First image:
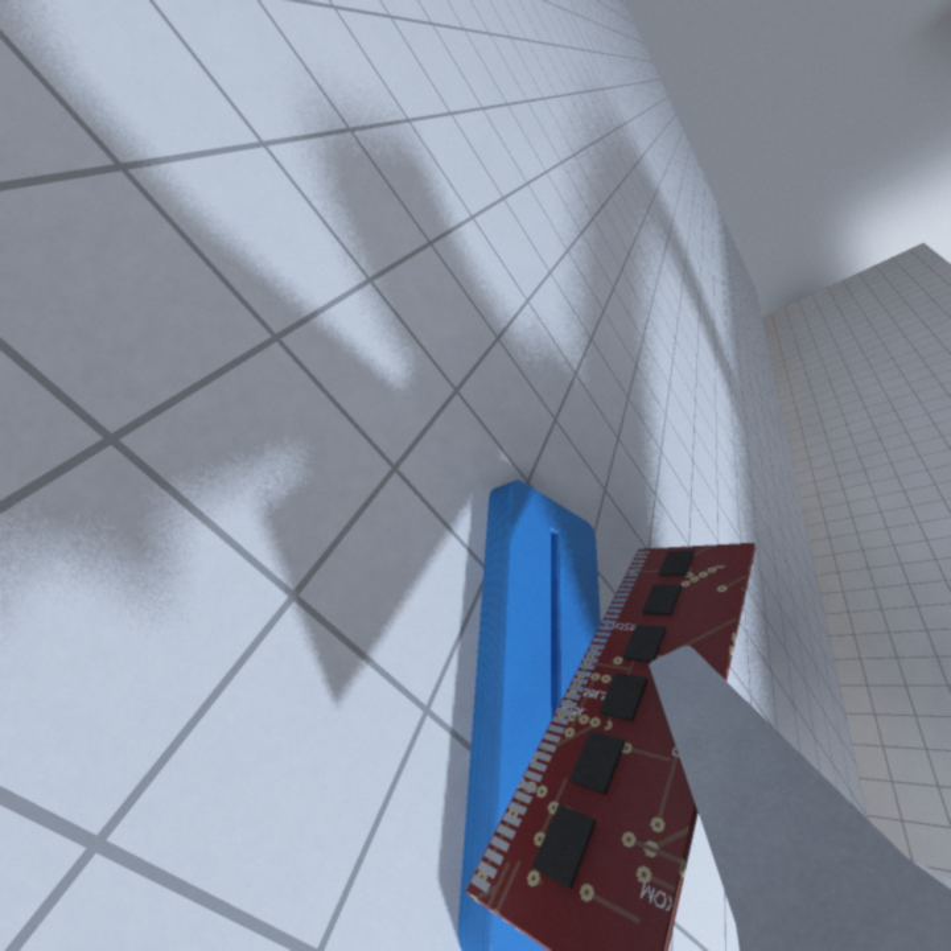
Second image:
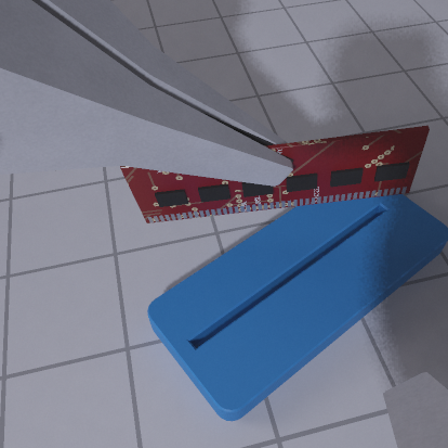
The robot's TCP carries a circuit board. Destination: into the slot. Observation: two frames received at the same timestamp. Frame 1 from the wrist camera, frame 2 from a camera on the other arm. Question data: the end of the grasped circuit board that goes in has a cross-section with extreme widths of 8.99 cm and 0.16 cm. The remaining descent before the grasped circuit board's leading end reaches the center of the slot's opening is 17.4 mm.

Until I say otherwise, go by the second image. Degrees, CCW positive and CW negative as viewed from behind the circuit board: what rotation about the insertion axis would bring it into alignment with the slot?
35.8°
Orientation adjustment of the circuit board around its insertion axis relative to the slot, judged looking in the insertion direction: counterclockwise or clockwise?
counterclockwise
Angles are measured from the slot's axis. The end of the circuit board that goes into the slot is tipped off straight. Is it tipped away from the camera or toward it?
away
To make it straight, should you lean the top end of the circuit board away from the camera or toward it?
away
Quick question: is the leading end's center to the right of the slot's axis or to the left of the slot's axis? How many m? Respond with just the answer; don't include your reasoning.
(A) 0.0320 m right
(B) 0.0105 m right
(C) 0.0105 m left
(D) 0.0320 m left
C
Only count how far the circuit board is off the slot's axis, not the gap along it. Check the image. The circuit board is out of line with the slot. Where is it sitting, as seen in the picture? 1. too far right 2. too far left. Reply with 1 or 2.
2
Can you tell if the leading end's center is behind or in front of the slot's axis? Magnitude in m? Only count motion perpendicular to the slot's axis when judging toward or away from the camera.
0.0121 m behind
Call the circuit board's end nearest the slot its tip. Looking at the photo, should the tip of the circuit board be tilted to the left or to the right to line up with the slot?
To the left.
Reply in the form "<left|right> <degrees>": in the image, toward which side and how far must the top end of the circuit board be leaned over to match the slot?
right 5.0
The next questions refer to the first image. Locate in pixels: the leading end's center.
(578, 671)
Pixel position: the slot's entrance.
(556, 689)
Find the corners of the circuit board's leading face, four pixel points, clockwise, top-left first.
(635, 553), (637, 557), (476, 880), (472, 874)
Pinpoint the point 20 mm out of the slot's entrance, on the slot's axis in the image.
(624, 689)
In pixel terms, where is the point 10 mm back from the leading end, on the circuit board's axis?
(618, 677)
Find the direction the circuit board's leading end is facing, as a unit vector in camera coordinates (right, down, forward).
[-0.70, 0.16, 0.69]
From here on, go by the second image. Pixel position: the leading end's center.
(274, 207)
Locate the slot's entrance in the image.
(297, 268)
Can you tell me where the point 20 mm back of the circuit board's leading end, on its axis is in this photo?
(272, 169)
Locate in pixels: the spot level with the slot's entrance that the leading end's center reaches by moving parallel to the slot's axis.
(272, 237)
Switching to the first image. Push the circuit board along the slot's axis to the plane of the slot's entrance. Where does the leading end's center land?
(518, 672)
